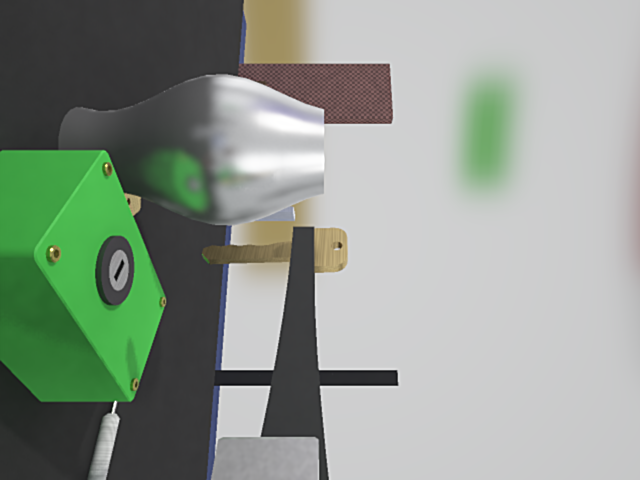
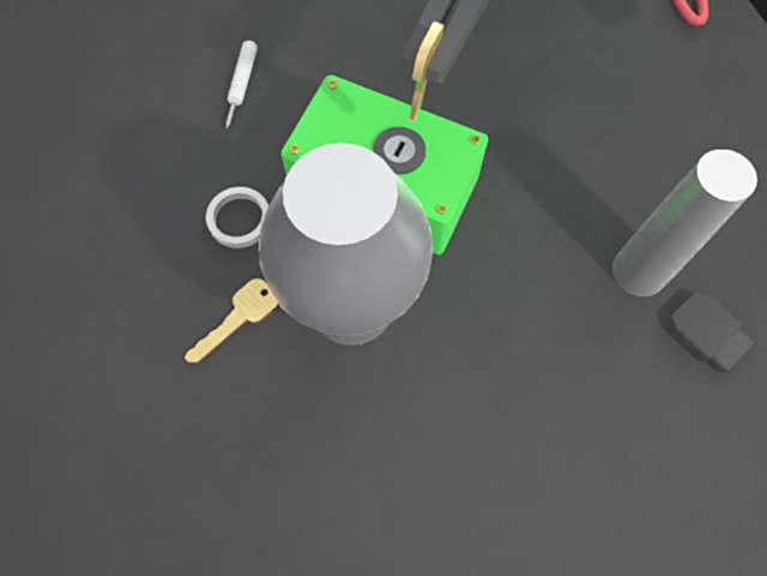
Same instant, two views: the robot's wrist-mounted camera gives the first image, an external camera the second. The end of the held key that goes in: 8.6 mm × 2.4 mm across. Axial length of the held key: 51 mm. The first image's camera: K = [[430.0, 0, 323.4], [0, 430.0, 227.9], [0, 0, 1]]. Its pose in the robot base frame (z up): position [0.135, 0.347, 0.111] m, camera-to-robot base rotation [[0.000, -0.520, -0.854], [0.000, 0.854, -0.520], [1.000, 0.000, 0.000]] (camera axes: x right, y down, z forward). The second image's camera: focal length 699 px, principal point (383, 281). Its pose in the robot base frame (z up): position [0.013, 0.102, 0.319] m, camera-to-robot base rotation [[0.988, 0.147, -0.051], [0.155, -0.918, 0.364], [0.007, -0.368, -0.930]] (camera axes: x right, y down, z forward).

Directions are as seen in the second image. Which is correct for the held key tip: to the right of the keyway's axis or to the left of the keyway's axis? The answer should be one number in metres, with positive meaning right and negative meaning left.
0.0050
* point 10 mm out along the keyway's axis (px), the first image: (146, 270)
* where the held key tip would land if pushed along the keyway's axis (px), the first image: (115, 253)
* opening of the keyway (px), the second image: (399, 149)
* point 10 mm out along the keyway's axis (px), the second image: (400, 137)
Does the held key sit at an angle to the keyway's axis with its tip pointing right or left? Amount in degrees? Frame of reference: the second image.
5° left
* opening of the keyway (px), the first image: (119, 270)
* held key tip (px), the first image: (203, 253)
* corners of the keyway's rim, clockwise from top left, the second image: (400, 140), (406, 142), (398, 157), (393, 155)
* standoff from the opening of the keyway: 0.0312 m
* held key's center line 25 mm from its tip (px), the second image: (421, 81)
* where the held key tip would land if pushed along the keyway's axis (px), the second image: (409, 158)
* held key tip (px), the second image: (412, 118)
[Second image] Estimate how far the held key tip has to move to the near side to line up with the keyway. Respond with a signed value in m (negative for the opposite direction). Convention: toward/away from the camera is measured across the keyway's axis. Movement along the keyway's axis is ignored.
-0.0045
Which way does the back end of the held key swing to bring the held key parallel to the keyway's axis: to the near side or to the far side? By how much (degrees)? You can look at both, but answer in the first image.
5° to the far side
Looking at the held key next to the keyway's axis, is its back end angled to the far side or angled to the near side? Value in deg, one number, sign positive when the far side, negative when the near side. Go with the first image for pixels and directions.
-5
